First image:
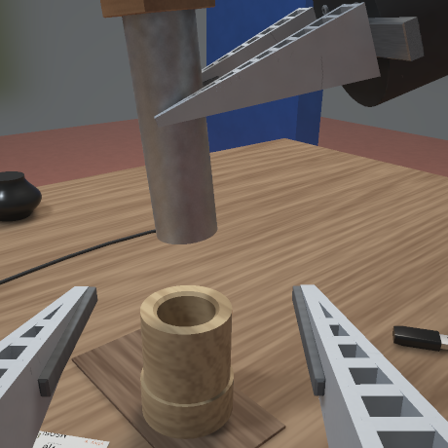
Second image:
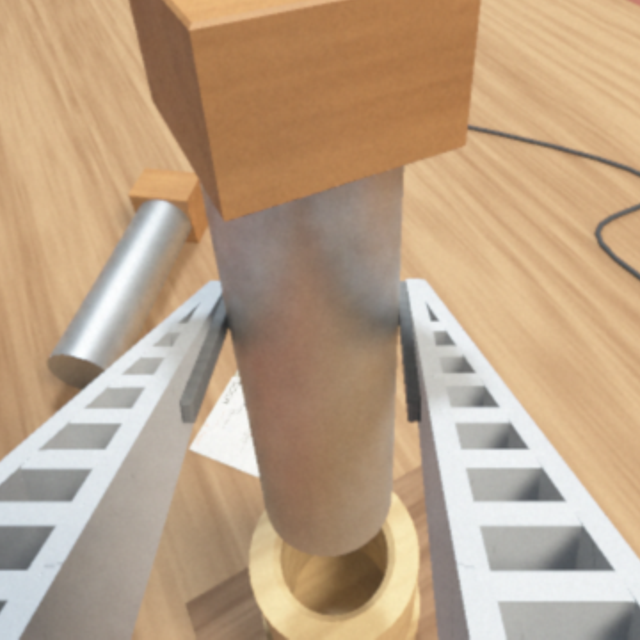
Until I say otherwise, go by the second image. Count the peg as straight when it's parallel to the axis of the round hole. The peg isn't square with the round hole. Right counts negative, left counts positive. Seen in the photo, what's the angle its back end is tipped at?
-1.7°

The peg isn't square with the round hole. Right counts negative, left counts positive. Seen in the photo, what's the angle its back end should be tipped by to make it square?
1.7°

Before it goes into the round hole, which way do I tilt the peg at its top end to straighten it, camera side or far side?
Camera side

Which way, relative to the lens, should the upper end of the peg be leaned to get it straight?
Toward the lens

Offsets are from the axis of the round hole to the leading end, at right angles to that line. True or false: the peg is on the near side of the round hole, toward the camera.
True

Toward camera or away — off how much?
1.2 mm toward the camera.

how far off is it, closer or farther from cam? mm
closer, 1.2 mm
